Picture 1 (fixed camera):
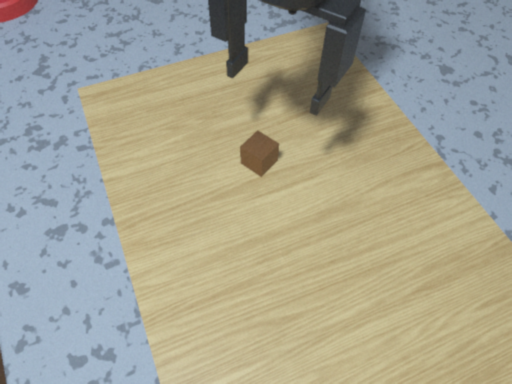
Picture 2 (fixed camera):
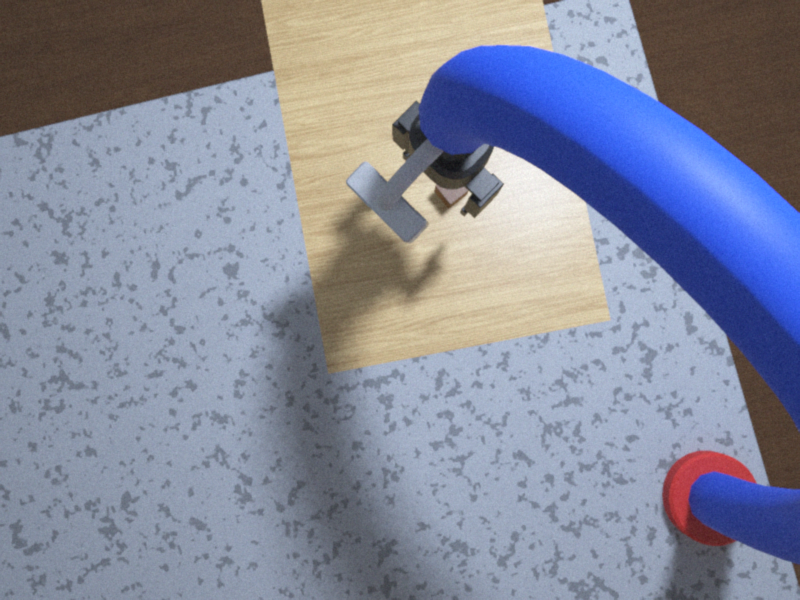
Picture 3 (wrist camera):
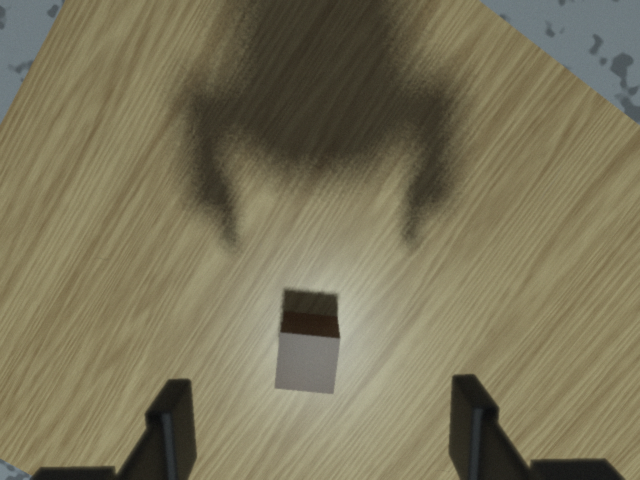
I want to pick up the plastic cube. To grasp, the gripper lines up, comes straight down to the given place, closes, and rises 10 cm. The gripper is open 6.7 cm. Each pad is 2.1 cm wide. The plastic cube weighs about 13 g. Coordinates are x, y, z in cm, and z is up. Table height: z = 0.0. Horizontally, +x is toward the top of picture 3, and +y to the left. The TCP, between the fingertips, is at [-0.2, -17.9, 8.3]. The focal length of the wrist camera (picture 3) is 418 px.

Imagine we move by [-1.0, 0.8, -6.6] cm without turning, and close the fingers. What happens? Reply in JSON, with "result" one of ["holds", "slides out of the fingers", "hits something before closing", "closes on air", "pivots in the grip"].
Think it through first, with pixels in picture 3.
Open fingertips: [222, 344] and [381, 342]
Their height above the table: 1.7 cm
Way in: clear.
The fingers overlap it by 0.8 cm from their tips.
Width at the pads: 2.5 cm
Once gripped, the pads press on it head-on.
Weight: about 13 g
Center of mass: [307, 350], 0.5 cm horizontally from the middle of where it's gripped
The pads can hold that.
Answer: {"result": "holds"}

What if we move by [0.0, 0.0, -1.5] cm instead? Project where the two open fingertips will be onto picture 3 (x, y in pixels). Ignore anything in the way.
[208, 389] and [434, 385]

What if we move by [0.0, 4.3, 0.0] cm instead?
[30, 419] and [285, 415]

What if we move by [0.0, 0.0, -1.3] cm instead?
[207, 391] and [435, 388]

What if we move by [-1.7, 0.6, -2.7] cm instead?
[203, 416] and [404, 413]

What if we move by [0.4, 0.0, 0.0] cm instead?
[193, 403] and [450, 399]

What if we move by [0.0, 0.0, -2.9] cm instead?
[220, 366] and [422, 363]

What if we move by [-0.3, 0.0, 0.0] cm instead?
[195, 427] and [449, 423]

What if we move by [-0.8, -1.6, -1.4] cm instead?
[264, 415] and [488, 412]
